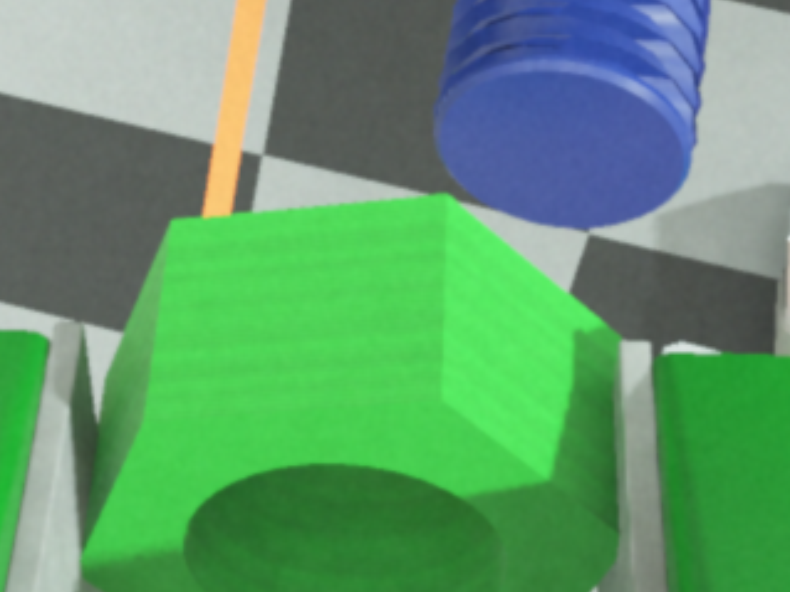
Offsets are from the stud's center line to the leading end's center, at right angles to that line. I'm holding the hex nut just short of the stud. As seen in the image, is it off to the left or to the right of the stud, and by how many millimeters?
To the left, 7.1 mm
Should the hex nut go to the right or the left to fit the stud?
It should go to the right.
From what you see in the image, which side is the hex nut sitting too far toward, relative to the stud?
The left
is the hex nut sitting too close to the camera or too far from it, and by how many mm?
too far from the camera, 1.4 mm
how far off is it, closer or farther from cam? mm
farther, 1.4 mm
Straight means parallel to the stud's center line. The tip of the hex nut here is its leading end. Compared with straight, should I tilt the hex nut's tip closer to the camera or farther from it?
Closer to the camera.
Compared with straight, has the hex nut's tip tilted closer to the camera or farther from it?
Farther from the camera.
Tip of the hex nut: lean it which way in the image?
Right
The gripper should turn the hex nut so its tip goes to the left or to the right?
So the tip goes to the right.
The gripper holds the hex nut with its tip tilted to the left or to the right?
The tip is tilted to the left.
